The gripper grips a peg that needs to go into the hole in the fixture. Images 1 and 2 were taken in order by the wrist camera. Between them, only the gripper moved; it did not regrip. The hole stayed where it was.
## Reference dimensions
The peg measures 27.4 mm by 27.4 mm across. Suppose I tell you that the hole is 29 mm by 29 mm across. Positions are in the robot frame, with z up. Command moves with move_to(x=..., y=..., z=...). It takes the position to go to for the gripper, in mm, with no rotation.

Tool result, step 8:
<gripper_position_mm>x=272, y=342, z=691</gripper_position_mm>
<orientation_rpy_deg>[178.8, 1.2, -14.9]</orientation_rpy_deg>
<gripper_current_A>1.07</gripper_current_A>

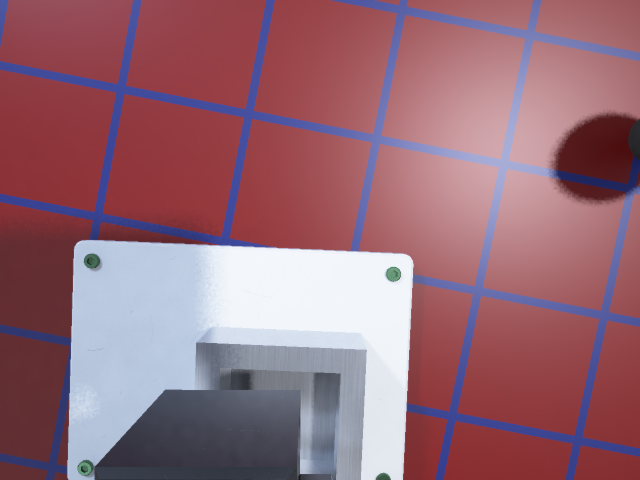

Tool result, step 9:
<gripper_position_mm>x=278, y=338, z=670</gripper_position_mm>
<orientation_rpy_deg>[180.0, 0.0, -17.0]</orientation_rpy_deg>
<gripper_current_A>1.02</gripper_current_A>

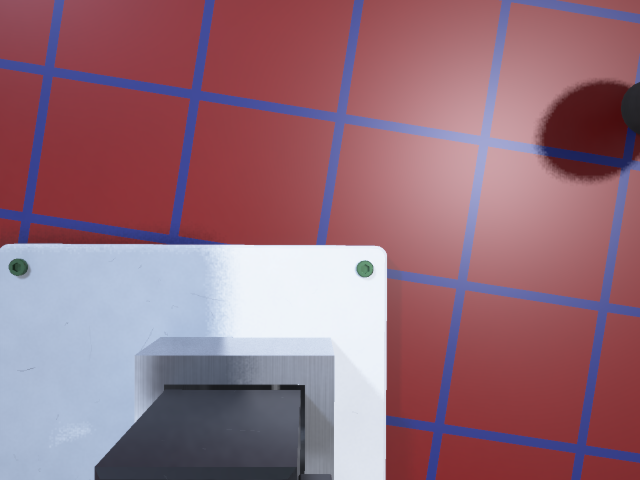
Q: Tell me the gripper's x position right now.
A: 278 mm

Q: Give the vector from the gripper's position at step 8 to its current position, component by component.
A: x=6, y=-4, z=-21
